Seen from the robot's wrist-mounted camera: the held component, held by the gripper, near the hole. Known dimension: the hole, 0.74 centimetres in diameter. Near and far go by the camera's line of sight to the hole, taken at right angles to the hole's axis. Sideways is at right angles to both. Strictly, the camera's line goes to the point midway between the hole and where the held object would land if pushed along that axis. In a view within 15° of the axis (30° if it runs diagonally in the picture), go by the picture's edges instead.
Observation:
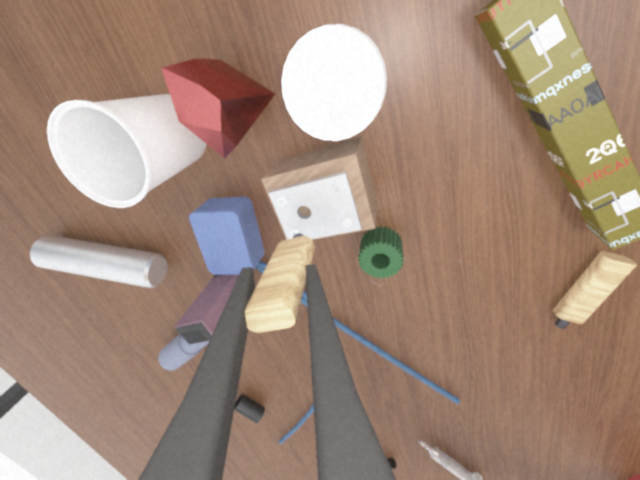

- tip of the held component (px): (299, 238)
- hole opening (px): (304, 212)
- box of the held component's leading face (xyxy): [292, 232, 305, 244]
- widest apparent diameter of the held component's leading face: 13 px
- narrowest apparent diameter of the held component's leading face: 12 px
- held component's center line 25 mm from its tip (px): (288, 266)
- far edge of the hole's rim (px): (301, 218)
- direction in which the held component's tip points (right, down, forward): [0.12, -0.46, 0.88]
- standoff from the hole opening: 10.6 mm
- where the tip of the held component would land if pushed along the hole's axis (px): (304, 228)

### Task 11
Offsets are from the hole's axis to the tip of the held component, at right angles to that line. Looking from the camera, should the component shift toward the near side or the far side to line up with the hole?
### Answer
Near side

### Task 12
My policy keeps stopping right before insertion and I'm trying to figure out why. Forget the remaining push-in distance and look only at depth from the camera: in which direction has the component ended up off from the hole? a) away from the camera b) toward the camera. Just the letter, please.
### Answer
a

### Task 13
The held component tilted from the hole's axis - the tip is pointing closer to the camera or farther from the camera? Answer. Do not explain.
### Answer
farther

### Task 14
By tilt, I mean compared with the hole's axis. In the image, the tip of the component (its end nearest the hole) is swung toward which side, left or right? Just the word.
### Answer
left

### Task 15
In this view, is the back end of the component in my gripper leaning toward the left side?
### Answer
No
